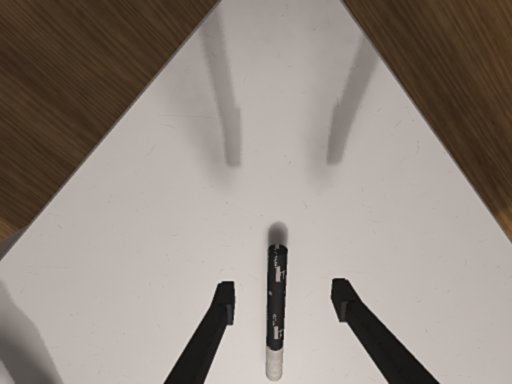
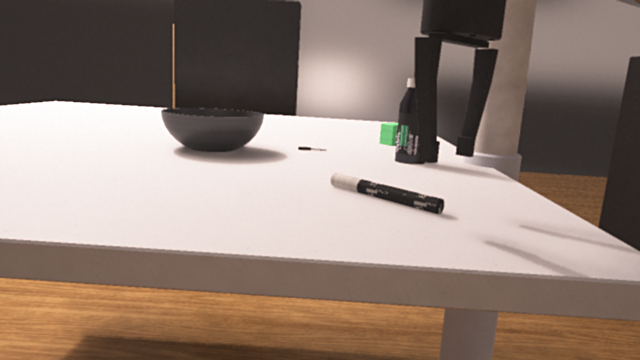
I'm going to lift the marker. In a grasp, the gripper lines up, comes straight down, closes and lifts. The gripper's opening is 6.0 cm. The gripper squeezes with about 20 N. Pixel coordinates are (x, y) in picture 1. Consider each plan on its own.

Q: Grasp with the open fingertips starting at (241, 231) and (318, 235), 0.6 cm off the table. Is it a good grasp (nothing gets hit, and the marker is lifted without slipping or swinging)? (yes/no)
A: no

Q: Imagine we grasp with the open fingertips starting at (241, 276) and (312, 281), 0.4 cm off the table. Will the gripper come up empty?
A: No

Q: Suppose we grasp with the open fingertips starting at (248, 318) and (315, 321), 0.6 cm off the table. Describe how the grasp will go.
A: It's held firmly, and lifts cleanly.
